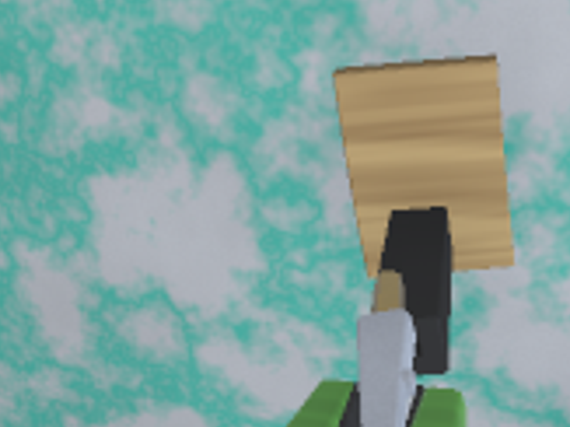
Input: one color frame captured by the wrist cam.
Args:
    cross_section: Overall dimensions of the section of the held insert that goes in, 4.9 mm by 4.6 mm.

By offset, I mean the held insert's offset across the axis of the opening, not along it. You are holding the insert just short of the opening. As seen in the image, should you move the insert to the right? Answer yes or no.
Yes
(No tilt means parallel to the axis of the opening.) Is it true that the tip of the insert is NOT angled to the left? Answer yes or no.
no
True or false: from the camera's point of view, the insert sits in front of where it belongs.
True
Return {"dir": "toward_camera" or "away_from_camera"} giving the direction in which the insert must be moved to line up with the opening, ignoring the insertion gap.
{"dir": "away_from_camera"}
